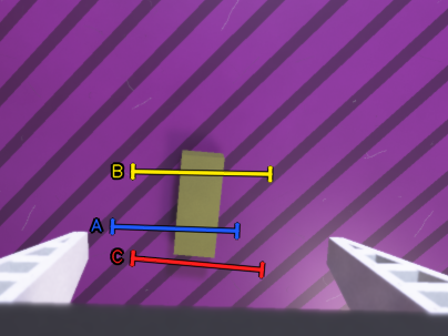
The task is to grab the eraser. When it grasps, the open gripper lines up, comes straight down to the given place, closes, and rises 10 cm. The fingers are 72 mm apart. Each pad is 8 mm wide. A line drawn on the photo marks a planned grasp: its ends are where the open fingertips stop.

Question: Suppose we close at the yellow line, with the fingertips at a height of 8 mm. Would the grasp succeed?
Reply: Yes
